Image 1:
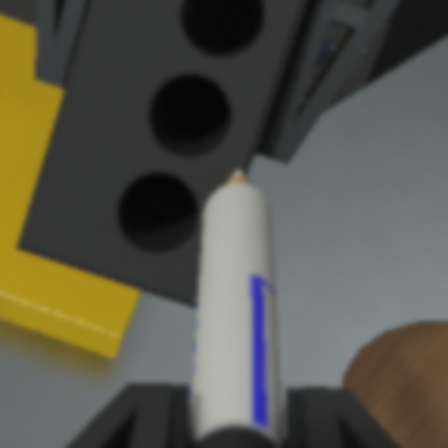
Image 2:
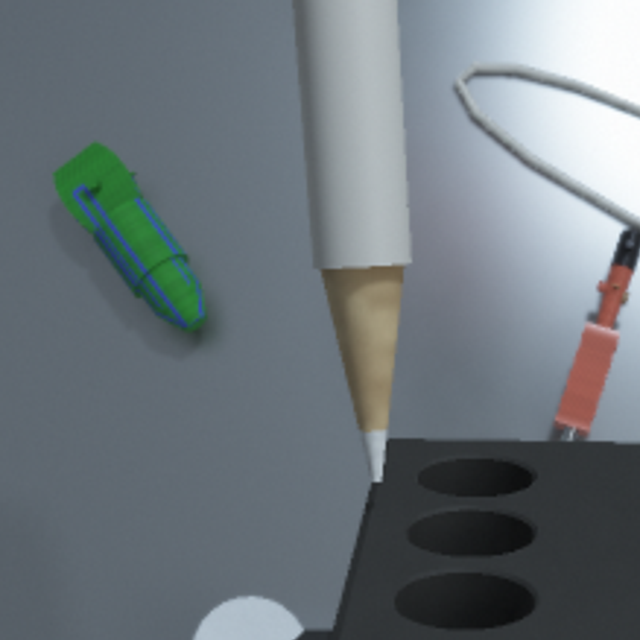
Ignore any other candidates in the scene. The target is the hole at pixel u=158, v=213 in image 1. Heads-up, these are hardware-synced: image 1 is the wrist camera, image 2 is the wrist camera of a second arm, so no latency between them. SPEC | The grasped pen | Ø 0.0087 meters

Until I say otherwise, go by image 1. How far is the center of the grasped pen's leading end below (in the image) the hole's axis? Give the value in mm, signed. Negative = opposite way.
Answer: -6.0
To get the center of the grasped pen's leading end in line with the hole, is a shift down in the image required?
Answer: yes
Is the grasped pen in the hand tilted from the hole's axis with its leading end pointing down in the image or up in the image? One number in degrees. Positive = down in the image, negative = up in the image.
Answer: -11
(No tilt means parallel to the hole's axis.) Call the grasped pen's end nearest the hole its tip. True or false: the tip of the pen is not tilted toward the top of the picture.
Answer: False
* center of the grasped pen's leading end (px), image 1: (238, 173)
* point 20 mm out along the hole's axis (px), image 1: (150, 232)
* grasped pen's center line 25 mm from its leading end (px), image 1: (238, 231)
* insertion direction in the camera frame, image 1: [0.06, -0.26, 0.96]
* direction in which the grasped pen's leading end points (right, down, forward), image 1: [0.06, -0.44, 0.90]
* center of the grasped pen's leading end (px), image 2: (376, 481)
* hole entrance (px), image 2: (475, 474)
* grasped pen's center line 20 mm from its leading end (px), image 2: (361, 256)
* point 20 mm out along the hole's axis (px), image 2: (477, 268)
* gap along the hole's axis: 2.5 mm
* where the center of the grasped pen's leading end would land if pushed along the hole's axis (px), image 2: (377, 507)
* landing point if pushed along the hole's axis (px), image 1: (238, 171)
